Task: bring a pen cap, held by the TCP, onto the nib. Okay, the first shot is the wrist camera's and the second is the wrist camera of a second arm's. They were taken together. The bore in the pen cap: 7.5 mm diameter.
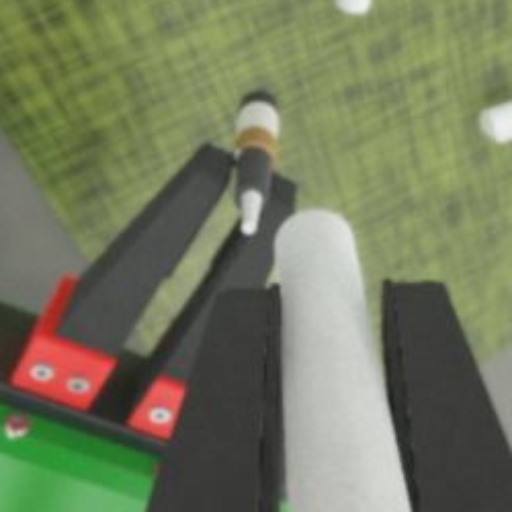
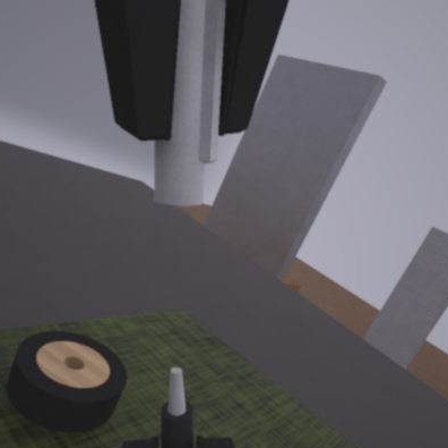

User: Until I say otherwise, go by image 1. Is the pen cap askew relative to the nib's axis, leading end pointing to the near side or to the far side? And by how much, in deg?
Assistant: 0°

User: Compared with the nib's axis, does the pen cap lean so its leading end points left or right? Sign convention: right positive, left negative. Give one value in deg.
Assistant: -3

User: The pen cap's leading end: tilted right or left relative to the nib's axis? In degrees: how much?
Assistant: 3° left

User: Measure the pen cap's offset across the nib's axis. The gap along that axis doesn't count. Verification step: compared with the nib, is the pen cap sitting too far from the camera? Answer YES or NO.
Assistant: NO

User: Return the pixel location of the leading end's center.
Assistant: (313, 241)

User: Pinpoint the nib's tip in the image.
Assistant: (248, 228)

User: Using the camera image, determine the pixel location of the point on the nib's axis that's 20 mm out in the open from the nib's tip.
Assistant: (242, 306)

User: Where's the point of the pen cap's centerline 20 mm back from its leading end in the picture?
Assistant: (328, 352)

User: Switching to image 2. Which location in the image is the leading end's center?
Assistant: (178, 202)

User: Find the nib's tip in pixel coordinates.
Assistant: (176, 370)

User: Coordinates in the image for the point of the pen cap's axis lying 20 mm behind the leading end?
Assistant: (181, 99)

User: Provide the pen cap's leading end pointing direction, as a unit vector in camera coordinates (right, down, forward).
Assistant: [-0.04, 0.94, 0.34]

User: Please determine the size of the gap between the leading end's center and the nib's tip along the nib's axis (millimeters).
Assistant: 28.1

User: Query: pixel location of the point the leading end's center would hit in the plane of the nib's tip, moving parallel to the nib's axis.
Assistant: (180, 322)

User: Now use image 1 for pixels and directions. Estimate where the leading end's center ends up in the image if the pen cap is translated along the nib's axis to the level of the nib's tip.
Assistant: (308, 141)

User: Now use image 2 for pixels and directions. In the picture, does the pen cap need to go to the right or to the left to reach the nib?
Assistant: It needs to go to the left.

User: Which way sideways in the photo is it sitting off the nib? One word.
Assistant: right
